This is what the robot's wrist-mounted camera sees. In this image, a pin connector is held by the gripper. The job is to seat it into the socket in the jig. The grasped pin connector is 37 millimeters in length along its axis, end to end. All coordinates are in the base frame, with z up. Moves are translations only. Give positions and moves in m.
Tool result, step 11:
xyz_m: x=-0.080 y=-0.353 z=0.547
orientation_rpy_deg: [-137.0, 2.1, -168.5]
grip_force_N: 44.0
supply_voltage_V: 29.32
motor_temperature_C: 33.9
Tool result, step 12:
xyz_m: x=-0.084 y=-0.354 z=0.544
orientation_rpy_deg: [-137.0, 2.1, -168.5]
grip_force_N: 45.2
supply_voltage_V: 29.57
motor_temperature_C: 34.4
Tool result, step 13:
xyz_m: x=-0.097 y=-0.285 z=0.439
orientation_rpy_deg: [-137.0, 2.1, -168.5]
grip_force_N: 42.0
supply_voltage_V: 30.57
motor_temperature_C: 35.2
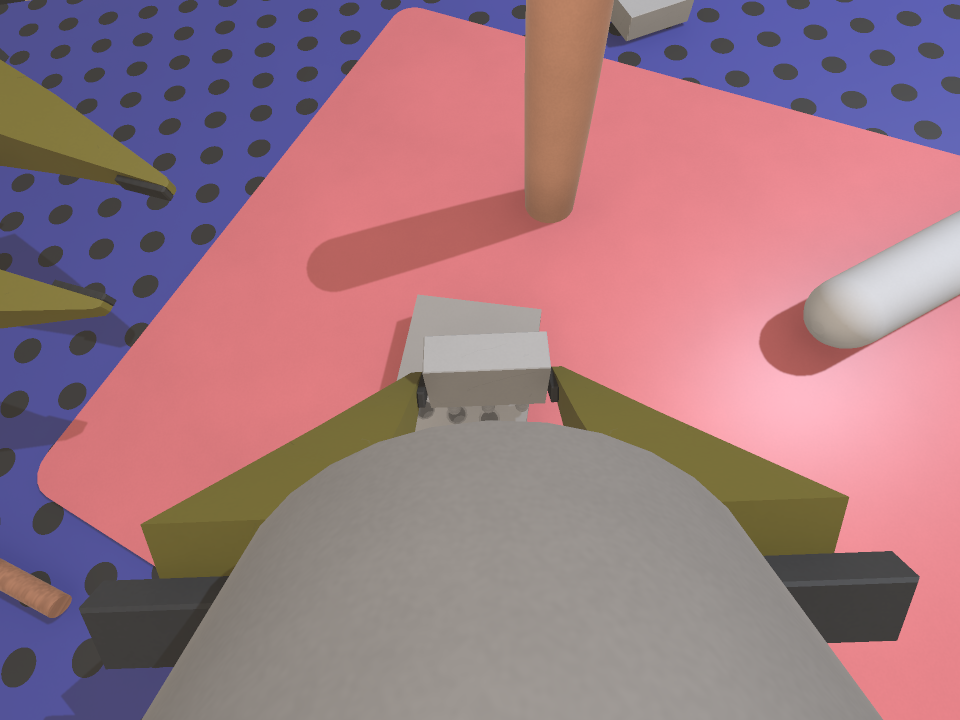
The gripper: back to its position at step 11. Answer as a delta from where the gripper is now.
x=0.017 y=-0.068 z=0.108

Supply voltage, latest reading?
30.57 V
